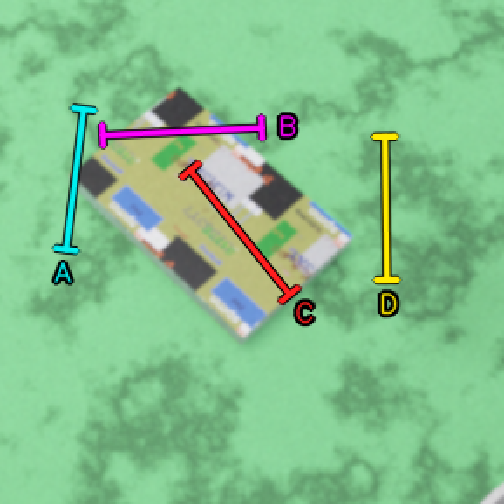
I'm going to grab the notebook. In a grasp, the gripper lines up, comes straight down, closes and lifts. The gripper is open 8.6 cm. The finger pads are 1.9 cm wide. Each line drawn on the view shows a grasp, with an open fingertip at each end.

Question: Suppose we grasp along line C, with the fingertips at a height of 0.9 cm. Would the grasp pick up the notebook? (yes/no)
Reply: no
